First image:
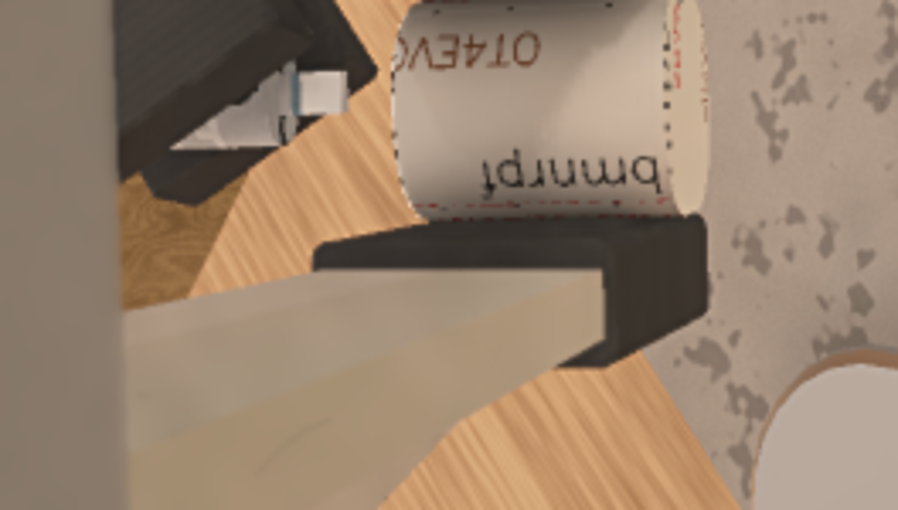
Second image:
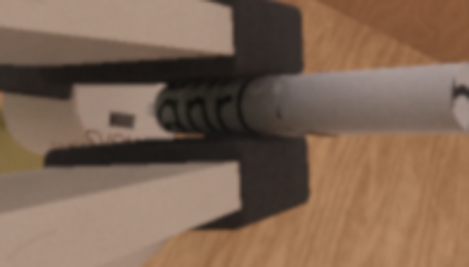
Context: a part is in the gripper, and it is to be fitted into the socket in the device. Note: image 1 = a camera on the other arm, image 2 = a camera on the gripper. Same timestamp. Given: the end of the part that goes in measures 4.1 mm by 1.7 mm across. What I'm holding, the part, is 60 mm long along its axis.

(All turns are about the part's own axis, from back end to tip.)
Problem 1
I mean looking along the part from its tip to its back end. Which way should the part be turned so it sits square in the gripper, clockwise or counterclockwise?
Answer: clockwise
